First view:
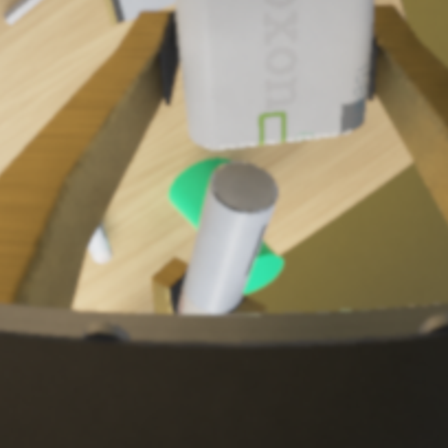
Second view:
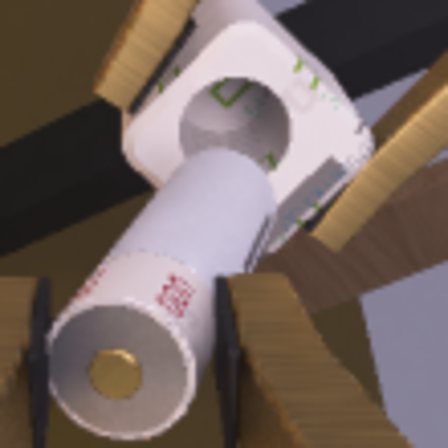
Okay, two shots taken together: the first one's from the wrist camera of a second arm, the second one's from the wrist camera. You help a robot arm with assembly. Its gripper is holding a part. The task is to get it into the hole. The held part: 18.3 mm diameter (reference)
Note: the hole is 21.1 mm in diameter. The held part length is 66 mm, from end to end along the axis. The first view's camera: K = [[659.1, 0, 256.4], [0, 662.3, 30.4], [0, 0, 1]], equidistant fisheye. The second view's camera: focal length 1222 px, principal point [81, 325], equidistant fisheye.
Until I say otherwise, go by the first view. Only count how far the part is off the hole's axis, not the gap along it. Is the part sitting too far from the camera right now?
Yes
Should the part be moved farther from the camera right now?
No
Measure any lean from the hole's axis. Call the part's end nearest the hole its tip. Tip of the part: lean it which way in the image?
Left
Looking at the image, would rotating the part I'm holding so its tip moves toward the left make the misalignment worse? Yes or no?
No
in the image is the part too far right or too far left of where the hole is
too far left
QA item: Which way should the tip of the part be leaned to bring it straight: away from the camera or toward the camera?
The tip should be leaned 7° away from the camera.
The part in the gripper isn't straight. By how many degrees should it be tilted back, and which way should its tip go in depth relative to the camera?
7°, tip away from the camera
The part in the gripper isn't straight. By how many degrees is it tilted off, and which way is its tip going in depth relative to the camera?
7°, tip toward the camera
